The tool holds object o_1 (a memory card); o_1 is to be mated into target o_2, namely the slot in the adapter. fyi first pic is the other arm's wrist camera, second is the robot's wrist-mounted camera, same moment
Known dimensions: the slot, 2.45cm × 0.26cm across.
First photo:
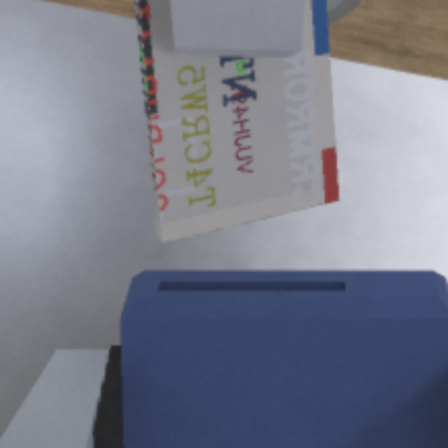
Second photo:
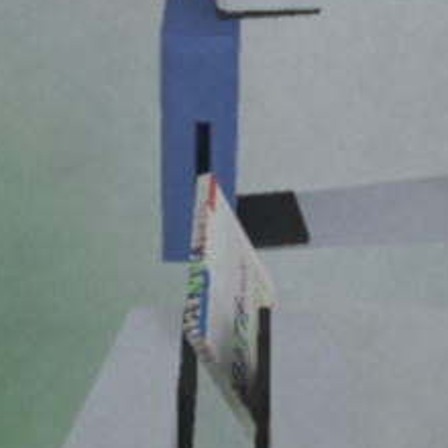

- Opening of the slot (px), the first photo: [252, 285]
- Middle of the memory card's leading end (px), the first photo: [250, 219]
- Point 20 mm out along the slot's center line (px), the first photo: [250, 141]
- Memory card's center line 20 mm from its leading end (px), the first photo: [238, 66]
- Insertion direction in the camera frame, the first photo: [0.00, 0.98, 0.20]
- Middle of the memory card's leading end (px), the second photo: [236, 231]
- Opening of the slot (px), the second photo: [202, 186]
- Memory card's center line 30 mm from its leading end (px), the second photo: [230, 383]
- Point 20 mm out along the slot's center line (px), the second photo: [196, 265]
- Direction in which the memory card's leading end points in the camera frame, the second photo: [0.02, -0.48, 0.88]
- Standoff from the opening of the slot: 11.8 mm
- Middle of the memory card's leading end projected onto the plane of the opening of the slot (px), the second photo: [238, 186]
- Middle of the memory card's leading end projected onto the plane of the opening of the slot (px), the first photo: [251, 306]
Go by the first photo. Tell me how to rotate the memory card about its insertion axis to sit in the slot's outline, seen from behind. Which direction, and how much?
Clockwise, 25 degrees
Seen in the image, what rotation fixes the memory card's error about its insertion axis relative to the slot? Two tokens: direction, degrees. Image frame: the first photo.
clockwise 25
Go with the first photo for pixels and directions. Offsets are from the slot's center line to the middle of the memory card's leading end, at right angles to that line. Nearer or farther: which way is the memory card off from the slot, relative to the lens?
Nearer
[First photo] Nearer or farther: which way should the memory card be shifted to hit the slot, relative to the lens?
Farther
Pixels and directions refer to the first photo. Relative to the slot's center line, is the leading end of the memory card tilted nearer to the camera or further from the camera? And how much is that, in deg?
Nearer, 1°
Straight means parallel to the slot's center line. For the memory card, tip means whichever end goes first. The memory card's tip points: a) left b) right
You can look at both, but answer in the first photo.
b
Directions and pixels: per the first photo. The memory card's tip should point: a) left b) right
a
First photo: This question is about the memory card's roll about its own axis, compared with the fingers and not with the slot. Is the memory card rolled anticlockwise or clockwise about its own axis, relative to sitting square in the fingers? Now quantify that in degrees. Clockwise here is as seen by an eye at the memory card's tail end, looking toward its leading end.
Anticlockwise, 25°
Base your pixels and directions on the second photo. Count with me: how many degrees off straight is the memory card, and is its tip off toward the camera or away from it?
4 degrees, toward the camera.
